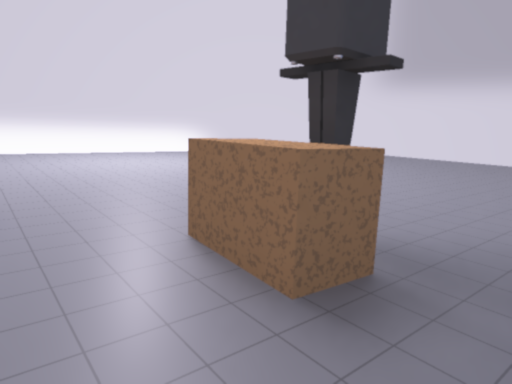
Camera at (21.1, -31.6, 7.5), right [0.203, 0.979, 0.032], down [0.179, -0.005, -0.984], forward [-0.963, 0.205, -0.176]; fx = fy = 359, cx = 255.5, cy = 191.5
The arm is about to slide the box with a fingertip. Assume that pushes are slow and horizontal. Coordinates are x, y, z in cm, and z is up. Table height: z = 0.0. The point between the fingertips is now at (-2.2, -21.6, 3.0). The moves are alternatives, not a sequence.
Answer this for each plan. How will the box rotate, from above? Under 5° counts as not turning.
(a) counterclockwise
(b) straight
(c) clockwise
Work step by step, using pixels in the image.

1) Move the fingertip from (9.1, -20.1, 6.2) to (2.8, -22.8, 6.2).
Center of mass: (270, 198)
Path: (480, 167) to (345, 154)
Looking along the push, its line passes 2.4 cm right of the center of mass.
Pushing on the right turns it counterclockwise.
Answer: a

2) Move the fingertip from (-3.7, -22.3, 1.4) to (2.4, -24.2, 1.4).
Center of mass: (270, 198)
Path: (307, 212) to (312, 237)
Looking along the push, its line passes 2.5 cm left of the center of mass.
Pushing on the left turns it clockwise.
Answer: c

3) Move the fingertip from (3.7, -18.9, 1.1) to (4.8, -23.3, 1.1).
Center of mass: (270, 198)
Path: (408, 246) to (345, 256)
Looking along the push, its line passes 4.8 cm left of the center of mass.
Pushing on the left turns it clockwise.
Answer: c

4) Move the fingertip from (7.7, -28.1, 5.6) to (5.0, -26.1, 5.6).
Center of mass: (270, 198)
Path: (272, 179) to (300, 170)
Looking along the push, its line passes 2.8 cm right of the center of mass.
Pushing on the right turns it counterclockwise.
Answer: a

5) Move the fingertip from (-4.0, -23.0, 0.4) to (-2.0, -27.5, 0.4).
Center of mass: (270, 198)
Path: (297, 224) to (243, 233)
Looking along the push, its line passes 2.8 cm right of the center of mass.
Pushing on the right turns it counterclockwise.
Answer: a
